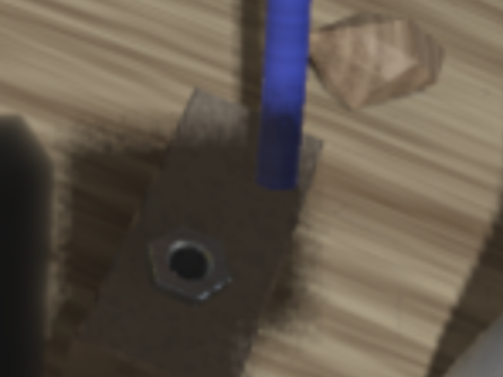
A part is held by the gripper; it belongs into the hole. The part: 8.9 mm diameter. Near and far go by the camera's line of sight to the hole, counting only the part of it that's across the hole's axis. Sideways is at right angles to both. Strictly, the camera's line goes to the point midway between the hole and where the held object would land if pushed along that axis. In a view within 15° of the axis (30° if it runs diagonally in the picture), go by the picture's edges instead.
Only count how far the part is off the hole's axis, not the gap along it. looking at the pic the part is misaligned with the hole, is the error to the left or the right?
to the right

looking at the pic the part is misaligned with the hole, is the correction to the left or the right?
to the left

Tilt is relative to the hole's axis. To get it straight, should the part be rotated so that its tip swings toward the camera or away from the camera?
Away from the camera

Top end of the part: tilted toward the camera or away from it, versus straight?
Away

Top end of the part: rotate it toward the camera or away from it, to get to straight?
Toward

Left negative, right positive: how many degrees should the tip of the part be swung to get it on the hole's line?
-18°

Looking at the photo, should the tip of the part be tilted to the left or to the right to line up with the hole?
To the left.

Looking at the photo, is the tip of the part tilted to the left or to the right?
To the right.
